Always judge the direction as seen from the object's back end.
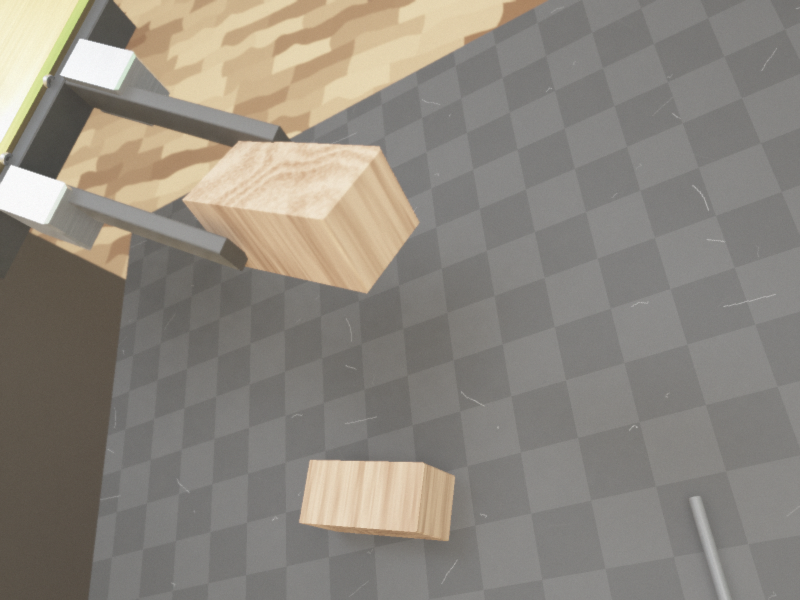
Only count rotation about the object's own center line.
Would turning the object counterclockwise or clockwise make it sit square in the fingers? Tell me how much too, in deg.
clockwise, 19 degrees

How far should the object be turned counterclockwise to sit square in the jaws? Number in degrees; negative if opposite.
-19
